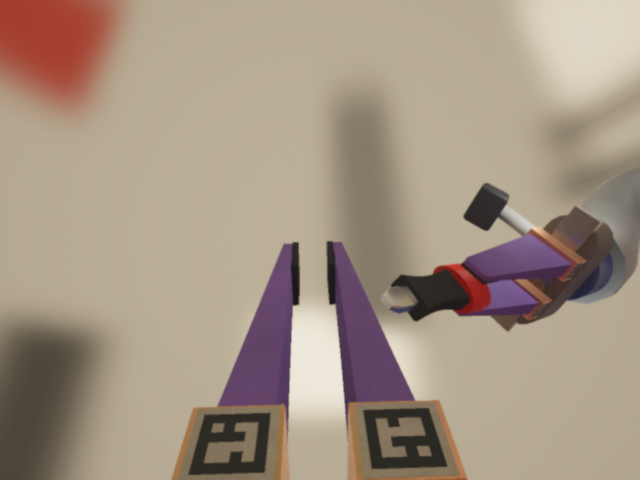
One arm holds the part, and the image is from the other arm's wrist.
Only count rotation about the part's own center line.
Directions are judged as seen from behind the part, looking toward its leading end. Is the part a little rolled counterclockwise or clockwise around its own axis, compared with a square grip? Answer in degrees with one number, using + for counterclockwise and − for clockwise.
10

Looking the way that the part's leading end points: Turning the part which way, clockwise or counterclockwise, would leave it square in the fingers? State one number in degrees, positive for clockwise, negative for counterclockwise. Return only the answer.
10
